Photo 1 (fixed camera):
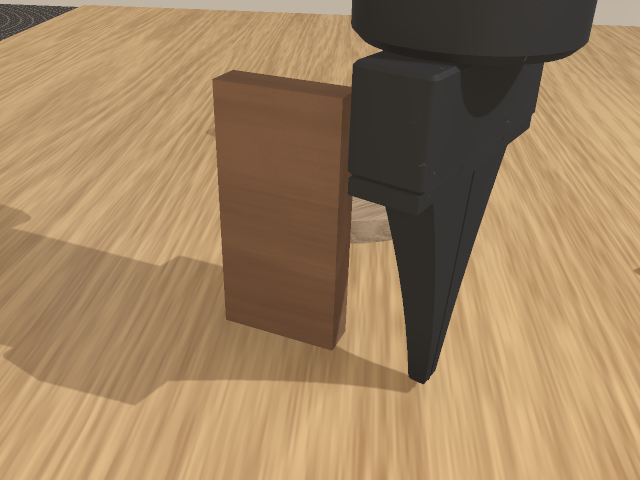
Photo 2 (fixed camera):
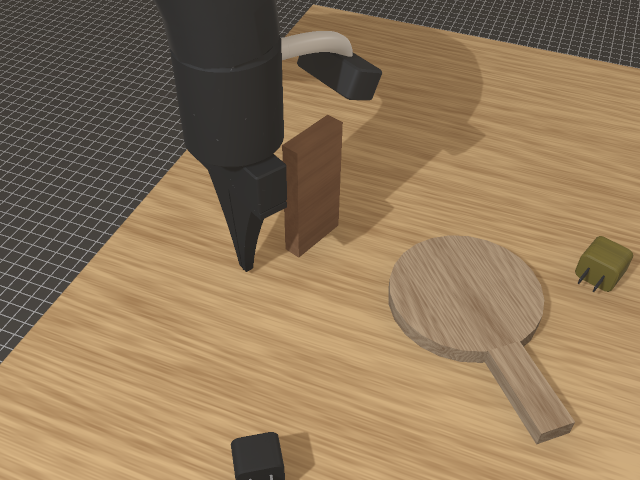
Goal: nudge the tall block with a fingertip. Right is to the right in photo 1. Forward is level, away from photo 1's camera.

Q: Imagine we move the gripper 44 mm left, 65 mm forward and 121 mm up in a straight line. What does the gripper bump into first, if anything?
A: The tall block
